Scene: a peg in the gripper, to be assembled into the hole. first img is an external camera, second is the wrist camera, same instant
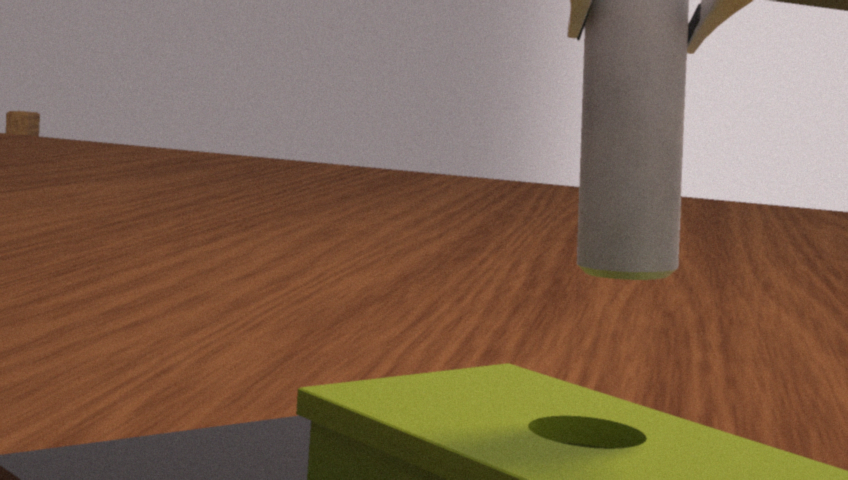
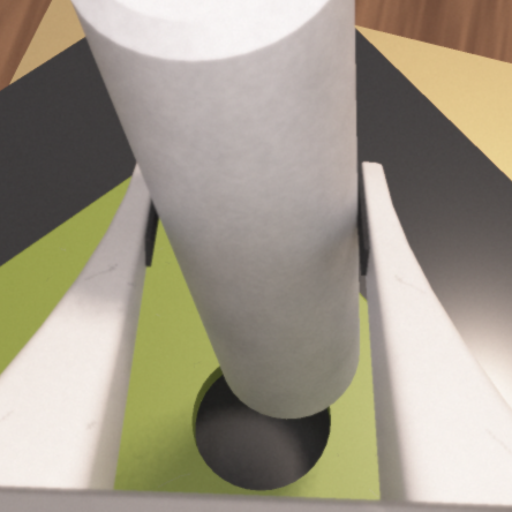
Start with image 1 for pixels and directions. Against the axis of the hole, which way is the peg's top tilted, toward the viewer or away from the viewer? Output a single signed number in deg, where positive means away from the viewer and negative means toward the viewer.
1
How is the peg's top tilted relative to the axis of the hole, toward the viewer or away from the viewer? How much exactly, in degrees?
1° away
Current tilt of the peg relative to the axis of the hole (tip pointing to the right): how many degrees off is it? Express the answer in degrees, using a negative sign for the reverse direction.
3
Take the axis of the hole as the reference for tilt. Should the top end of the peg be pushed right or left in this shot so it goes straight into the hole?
Right.
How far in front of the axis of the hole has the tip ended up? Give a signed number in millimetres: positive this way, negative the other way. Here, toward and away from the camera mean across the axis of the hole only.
-3.0
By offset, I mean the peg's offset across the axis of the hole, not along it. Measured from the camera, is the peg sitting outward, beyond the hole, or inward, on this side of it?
Outward
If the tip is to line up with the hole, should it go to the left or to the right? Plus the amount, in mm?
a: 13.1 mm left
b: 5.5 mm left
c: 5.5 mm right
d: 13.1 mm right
b
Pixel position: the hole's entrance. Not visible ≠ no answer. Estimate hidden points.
[587, 431]
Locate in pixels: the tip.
[626, 274]
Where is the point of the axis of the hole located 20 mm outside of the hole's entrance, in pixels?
[595, 345]
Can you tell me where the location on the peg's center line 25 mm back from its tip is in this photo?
[630, 163]
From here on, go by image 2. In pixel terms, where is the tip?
[290, 352]
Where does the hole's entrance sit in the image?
[261, 418]
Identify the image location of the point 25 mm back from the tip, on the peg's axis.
[278, 296]
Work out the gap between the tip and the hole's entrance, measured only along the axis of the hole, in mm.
36.4
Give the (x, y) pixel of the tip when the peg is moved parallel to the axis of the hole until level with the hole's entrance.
[291, 408]
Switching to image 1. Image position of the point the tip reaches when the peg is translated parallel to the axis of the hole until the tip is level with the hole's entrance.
[611, 430]
